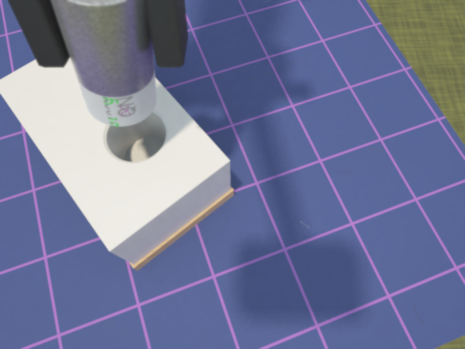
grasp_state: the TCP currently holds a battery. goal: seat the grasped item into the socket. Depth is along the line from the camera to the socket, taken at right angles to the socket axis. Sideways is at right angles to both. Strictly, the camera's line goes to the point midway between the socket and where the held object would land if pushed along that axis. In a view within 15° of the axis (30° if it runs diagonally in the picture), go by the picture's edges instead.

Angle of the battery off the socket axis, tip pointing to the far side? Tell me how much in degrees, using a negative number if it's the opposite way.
-3
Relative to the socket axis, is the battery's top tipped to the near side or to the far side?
far side
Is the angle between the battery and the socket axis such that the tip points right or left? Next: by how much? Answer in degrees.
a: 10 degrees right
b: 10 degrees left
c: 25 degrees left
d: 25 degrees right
b
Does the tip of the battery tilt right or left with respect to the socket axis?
left
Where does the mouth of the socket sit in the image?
(135, 133)
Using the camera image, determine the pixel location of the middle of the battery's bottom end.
(121, 99)
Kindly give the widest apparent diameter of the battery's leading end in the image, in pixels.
70 px
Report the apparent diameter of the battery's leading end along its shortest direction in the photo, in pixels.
52 px
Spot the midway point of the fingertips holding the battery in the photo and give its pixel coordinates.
(117, 53)
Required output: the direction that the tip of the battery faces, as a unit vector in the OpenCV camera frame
[-0.14, 0.48, 0.86]
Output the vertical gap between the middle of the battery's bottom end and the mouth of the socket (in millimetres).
26.8 mm
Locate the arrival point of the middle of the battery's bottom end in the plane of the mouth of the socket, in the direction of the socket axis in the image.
(139, 133)
